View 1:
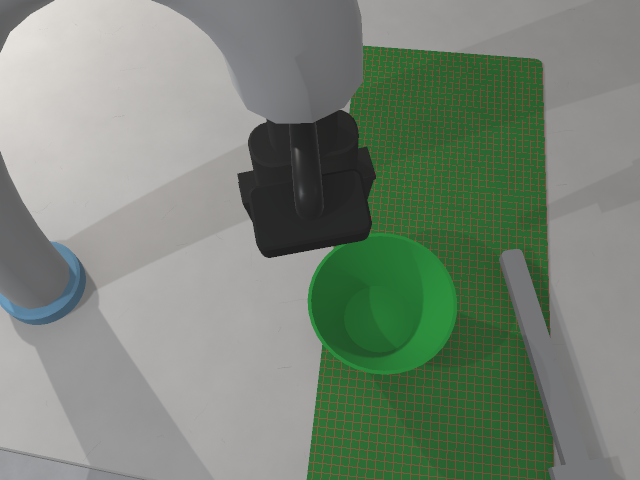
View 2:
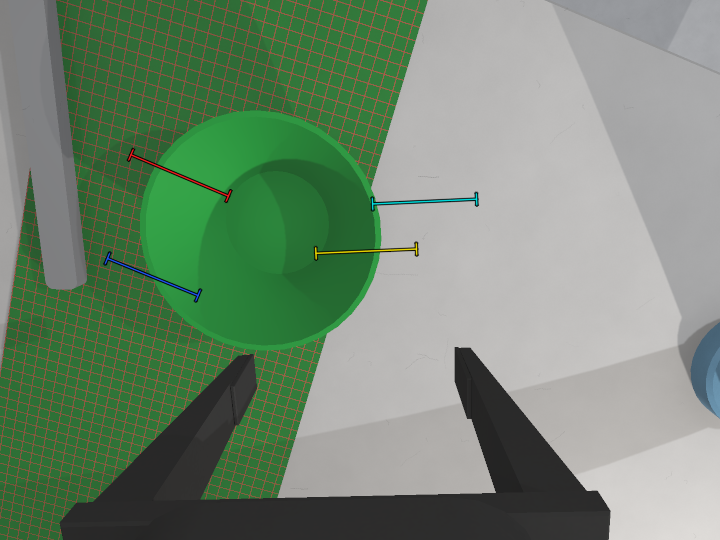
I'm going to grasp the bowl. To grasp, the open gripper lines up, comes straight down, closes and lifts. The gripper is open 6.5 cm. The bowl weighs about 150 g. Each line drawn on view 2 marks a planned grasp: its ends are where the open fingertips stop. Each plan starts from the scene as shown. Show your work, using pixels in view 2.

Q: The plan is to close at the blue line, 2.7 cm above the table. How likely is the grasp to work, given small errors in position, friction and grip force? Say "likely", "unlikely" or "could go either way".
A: Open fingertips: [107, 258] and [198, 295]
Way in: a finger hits the bowl at [179, 313].
Answer: unlikely

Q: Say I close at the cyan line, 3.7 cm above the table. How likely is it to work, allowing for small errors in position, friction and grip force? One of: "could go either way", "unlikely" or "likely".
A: Open fingertips: [372, 203] and [476, 199]
Way in: a finger hits the bowl at [372, 212].
Answer: unlikely
